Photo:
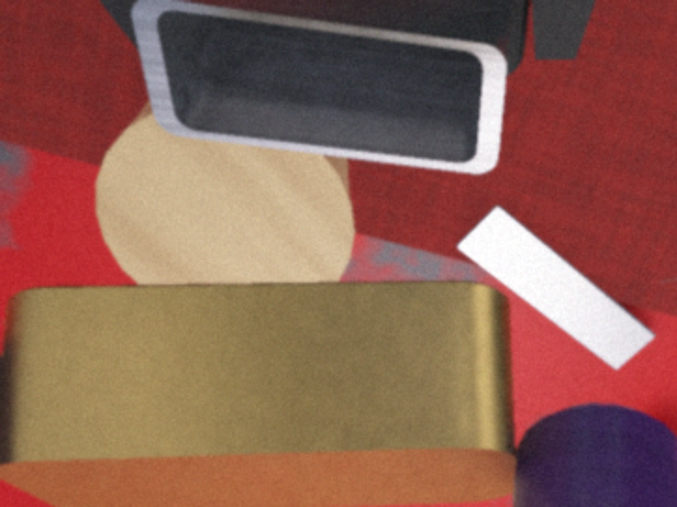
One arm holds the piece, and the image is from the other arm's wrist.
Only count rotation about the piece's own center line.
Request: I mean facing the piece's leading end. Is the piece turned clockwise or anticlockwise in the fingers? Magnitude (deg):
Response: clockwise, 6 degrees
